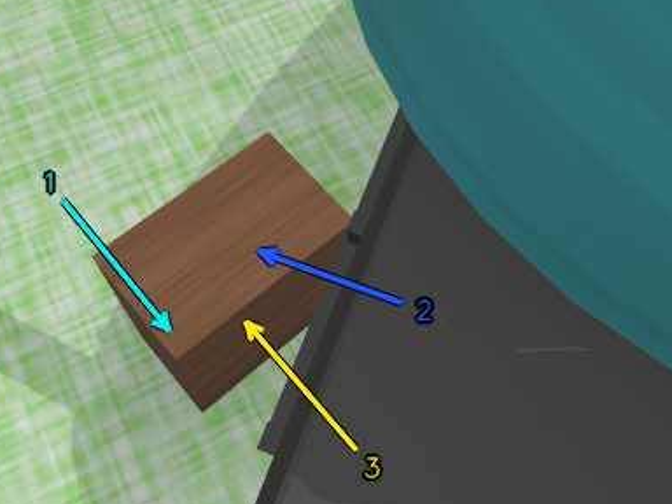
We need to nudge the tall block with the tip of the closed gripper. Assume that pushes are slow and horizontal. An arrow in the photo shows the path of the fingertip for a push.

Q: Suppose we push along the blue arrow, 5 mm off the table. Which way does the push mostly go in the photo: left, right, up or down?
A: left

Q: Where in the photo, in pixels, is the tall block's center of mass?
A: (231, 287)

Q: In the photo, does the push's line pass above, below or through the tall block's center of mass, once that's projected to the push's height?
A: Above it

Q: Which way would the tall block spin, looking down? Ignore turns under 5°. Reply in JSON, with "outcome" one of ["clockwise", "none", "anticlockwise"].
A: {"outcome": "anticlockwise"}
